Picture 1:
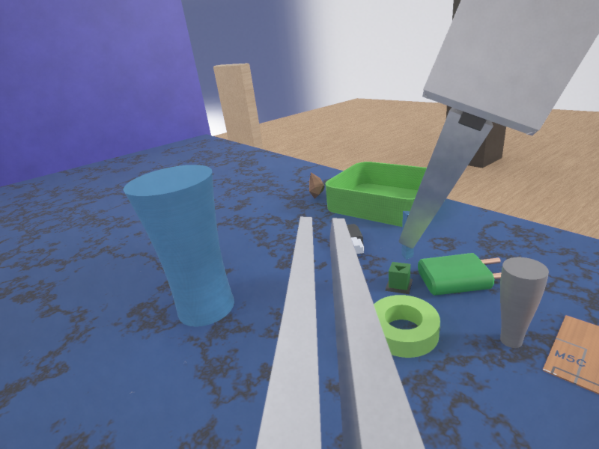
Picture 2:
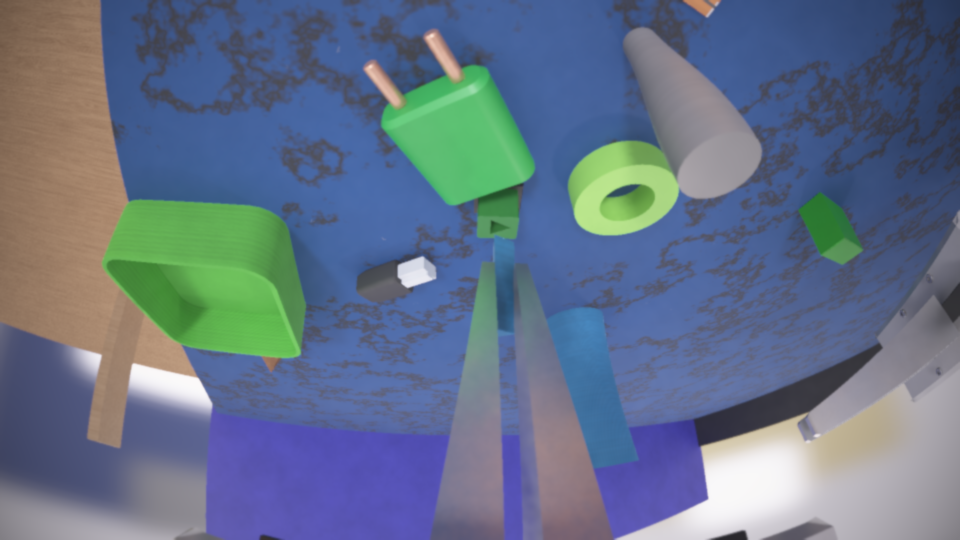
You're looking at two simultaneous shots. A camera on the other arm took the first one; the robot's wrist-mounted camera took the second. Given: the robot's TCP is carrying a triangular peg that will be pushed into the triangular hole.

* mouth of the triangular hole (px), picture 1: (399, 267)
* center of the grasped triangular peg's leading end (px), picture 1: (406, 257)
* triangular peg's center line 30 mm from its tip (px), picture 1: (408, 219)
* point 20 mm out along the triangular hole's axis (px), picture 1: (400, 243)
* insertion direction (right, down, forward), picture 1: [0.08, 0.93, 0.37]
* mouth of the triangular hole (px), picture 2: (497, 227)
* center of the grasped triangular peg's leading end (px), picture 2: (500, 241)
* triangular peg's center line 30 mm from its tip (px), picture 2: (500, 317)
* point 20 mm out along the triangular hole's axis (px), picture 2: (497, 272)
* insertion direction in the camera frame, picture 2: [0.03, -0.86, 0.50]
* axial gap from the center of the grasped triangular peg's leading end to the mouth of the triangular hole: 10 mm
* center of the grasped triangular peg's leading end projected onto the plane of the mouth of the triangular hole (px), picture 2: (500, 220)
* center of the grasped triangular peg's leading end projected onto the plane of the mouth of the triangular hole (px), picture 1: (406, 268)
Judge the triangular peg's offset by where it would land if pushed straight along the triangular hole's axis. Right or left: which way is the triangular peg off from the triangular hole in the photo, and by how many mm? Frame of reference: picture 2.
Right, 1 mm
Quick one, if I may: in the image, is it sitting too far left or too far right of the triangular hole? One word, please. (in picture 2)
right
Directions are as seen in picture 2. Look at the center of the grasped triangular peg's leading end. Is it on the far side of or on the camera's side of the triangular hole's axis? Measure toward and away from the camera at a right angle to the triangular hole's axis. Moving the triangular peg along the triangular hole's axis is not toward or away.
camera's side
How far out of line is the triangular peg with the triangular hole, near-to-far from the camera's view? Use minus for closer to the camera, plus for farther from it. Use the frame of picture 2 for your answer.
-5 mm
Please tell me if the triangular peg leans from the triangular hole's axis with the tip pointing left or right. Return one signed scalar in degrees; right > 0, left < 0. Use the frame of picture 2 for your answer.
0
